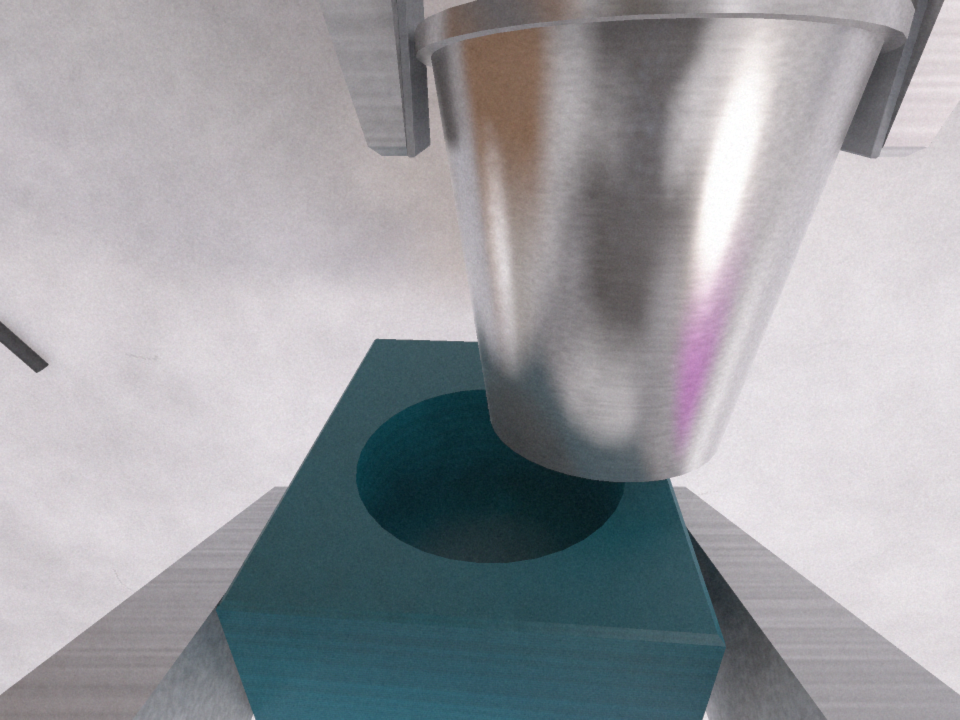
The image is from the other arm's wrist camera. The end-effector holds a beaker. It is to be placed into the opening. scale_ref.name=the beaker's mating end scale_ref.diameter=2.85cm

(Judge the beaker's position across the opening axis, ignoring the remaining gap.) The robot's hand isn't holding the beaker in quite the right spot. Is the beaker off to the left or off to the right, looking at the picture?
It's off to the right.
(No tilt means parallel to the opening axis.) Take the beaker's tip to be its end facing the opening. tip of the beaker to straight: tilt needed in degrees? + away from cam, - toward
+6°
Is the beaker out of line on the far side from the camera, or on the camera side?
On the far side from the camera, 5 mm.
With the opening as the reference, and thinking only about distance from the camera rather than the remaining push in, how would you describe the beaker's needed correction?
Closer to the camera
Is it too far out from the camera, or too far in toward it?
Too far out from the camera, 5 mm.
